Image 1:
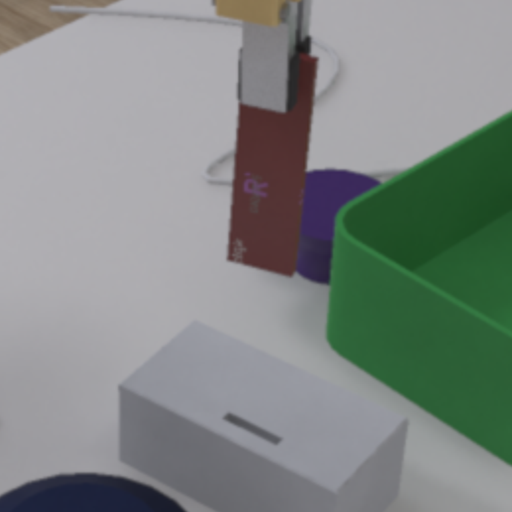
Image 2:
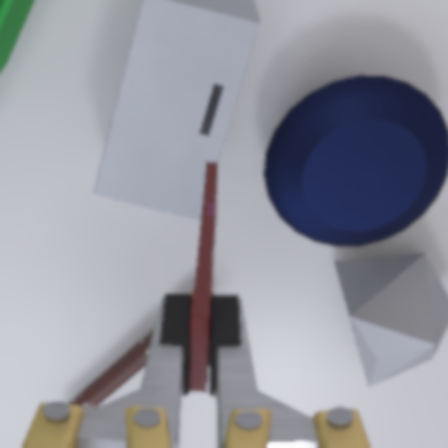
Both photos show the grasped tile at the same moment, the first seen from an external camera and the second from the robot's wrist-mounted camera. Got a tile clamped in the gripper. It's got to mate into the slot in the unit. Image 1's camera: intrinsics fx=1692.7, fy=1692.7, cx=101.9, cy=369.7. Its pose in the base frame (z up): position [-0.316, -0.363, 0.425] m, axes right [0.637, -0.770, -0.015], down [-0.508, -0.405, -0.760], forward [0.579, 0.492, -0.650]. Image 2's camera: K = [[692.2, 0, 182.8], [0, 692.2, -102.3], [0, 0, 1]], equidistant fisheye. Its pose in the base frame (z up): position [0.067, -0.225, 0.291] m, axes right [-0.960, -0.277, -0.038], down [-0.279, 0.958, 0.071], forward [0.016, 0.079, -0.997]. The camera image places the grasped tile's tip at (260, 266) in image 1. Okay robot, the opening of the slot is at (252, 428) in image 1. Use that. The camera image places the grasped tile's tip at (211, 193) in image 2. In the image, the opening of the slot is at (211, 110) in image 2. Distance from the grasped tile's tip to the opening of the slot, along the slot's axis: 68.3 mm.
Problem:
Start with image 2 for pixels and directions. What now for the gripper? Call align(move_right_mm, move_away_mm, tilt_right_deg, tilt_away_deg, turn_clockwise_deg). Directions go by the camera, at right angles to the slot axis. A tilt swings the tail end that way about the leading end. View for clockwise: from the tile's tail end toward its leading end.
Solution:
align(0.1, -0.2, 2, 1, 14)
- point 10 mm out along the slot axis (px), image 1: (253, 406)
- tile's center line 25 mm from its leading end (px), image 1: (267, 199)
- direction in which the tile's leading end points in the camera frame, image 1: [-0.02, 0.77, 0.63]
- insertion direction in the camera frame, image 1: [0.02, 0.76, 0.65]
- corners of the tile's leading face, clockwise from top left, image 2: (206, 161), (218, 161), (216, 224), (204, 224)
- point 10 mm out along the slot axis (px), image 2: (211, 119)
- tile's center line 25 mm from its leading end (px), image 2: (208, 236)
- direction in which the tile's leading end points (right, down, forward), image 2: [0.07, -0.05, 1.00]
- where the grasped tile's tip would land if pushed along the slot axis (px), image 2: (211, 110)
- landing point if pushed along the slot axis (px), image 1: (251, 428)
